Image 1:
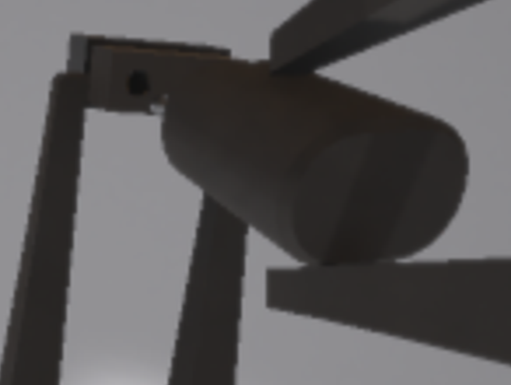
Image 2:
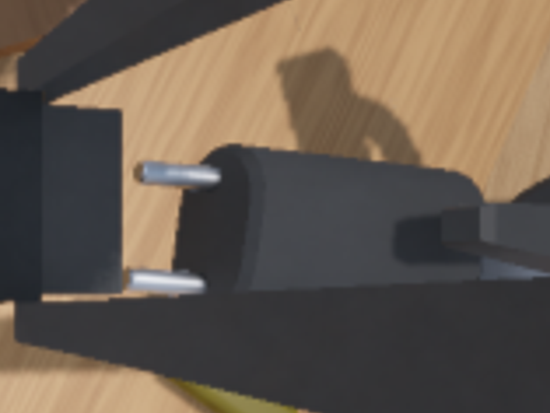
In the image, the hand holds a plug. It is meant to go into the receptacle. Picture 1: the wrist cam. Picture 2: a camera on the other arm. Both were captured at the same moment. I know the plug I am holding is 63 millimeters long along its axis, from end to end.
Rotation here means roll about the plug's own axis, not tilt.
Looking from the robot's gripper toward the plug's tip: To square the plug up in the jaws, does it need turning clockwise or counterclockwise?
Clockwise
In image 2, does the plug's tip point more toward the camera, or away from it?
Toward
